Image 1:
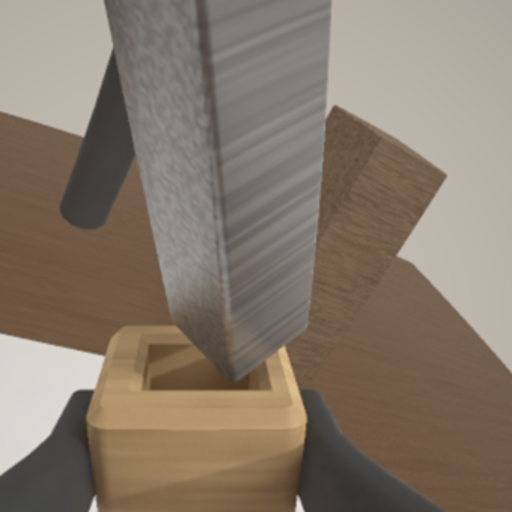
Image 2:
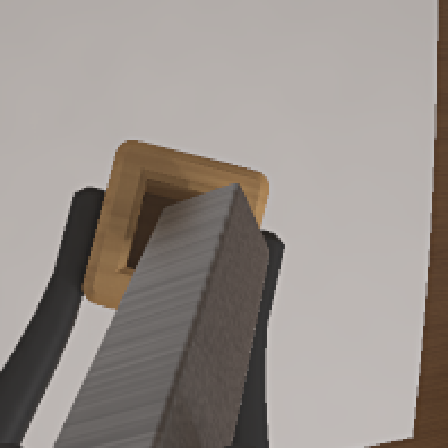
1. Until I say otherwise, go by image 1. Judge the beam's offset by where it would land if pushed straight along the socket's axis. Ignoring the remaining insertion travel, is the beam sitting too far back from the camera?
Yes.

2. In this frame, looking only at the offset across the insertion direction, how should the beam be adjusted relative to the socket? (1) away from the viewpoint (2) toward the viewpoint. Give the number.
2

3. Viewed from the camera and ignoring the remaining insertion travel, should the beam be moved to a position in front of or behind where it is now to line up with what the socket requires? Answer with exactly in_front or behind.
in_front

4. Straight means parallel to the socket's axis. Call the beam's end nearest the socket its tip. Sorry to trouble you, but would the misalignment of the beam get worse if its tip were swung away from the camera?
Yes

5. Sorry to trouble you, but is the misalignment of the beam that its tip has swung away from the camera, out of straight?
Yes

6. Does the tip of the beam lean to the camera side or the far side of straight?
It leans to the far side, by 33°.

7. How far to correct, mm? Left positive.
5.7 mm

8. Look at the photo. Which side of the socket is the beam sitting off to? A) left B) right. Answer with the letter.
B

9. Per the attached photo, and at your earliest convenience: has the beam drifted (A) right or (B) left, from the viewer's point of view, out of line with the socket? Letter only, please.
A

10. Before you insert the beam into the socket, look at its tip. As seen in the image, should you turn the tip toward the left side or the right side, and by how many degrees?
The left side, 4 degrees

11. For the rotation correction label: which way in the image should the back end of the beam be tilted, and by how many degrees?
Right, 4°
